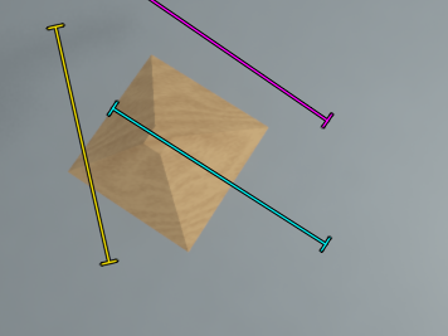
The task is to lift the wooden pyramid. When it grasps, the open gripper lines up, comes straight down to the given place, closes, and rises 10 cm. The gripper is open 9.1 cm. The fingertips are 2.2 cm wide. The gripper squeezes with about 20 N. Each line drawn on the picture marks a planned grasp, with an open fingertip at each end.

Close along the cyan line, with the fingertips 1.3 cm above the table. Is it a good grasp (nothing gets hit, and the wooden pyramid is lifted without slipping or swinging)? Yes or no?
No
